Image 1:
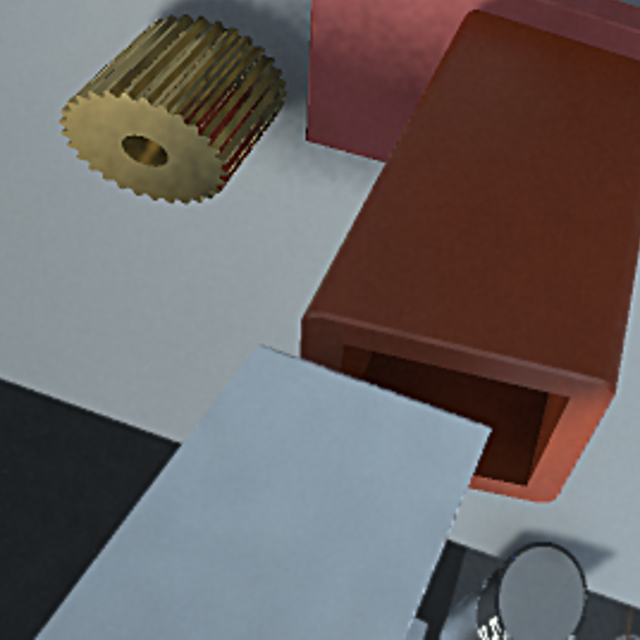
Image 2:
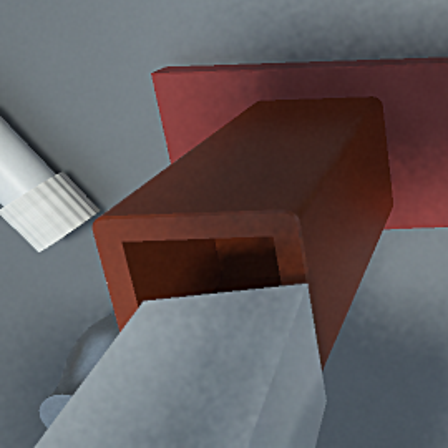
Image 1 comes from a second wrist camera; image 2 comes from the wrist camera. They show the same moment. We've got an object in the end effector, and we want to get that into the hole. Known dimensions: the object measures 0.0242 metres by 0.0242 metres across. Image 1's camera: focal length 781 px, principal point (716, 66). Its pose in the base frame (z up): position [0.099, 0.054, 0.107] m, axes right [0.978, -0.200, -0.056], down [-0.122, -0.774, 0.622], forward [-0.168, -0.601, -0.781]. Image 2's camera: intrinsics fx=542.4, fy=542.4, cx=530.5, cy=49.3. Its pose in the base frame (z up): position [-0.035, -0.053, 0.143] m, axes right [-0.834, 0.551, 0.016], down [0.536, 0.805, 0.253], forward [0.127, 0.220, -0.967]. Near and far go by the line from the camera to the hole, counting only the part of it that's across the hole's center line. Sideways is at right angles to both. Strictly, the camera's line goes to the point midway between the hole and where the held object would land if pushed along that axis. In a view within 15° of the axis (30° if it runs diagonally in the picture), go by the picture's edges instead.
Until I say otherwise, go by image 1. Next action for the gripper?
Tilt the object's rear end 7° right, pivoting on its tip. Move the object 7.5 mm right and 4.4 mm farther from the camera. Then push it straight in.
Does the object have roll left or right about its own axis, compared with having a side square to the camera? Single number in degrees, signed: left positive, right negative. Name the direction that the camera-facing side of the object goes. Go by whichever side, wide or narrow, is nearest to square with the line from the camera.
8
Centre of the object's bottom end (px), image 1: (365, 440)
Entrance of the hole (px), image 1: (444, 422)
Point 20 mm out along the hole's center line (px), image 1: (378, 619)
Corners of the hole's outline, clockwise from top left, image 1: (343, 343), (570, 397), (526, 486), (332, 445)
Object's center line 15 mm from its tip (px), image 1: (280, 594)
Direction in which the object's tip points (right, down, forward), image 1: [0.16, -0.55, 0.82]
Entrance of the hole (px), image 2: (211, 303)
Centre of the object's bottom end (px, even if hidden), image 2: (241, 351)
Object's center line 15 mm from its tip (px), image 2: (200, 439)
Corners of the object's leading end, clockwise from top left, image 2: (148, 301), (305, 284), (324, 396), (179, 416)
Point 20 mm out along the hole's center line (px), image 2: (129, 406)
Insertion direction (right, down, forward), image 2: [-0.02, -0.25, 0.97]
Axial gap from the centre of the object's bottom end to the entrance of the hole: 5.9 mm
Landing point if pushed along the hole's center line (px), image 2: (258, 324)
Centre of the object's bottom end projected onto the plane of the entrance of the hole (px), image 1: (386, 389)
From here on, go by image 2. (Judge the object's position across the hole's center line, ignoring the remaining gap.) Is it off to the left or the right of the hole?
right
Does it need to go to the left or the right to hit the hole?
left
